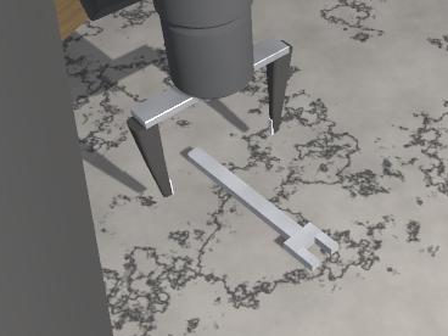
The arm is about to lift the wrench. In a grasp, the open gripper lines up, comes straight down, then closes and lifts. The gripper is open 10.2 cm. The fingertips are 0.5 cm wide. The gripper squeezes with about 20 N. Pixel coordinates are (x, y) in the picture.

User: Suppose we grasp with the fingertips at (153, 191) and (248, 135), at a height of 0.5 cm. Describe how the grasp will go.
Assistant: It's held firmly, and lifts cleanly.
